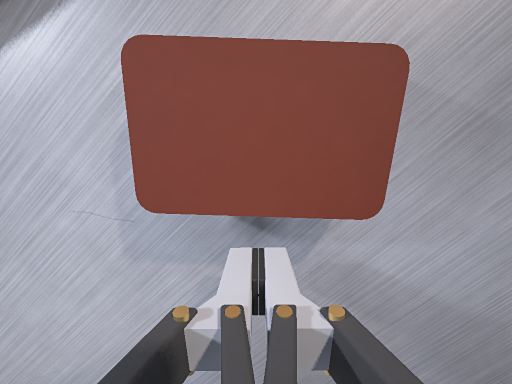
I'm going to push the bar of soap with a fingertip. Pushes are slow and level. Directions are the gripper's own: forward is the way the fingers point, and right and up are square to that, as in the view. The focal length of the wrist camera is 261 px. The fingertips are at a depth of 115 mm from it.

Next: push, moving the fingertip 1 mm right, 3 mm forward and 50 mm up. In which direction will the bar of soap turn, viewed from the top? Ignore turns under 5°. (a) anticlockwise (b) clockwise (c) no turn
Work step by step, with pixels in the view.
The push goes from [258, 264] to [260, 150].
In the view, it goes mostly up.
The center of mass is at [262, 133].
The push's line passes through the center of mass.
Pushing up, through the center of mass, slides it with almost no turn.
Answer: c

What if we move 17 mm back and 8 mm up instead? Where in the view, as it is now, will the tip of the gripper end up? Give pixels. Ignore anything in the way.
[258, 273]
